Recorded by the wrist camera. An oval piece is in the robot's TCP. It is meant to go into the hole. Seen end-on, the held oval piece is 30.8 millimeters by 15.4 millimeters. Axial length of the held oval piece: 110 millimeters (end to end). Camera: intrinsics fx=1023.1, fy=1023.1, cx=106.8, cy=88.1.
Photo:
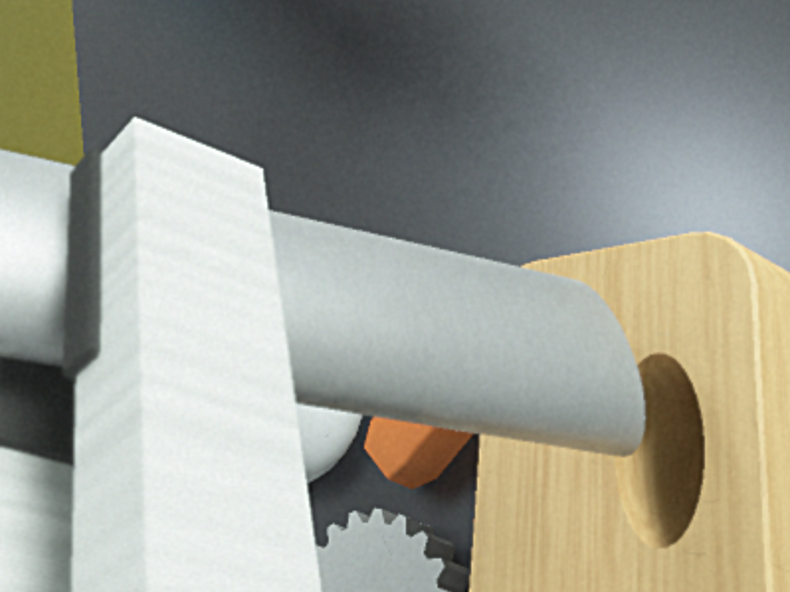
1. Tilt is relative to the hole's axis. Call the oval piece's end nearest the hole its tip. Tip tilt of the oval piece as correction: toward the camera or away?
As correction, the tip should be tilted 4° away from the camera.
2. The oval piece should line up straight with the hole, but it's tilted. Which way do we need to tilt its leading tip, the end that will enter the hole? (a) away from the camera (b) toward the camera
a
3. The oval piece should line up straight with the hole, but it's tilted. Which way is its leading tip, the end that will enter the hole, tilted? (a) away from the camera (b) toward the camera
b
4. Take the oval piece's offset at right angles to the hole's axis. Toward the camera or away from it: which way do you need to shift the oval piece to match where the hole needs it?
Toward
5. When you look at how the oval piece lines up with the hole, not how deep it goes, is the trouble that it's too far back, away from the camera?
Yes
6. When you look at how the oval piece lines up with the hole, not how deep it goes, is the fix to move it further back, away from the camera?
No
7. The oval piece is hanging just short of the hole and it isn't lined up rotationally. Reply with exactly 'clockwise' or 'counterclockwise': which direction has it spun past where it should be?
counterclockwise
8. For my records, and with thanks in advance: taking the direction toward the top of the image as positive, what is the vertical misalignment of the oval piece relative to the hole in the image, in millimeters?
+8.0 mm
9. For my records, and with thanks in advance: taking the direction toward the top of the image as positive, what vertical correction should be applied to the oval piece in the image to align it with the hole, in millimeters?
-8.0 mm
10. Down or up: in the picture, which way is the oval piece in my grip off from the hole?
up
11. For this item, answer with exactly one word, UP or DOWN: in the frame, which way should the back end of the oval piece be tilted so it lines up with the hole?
UP
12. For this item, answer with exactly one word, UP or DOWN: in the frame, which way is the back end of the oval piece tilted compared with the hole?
DOWN
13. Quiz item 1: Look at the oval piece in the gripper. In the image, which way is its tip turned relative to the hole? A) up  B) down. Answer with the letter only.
A
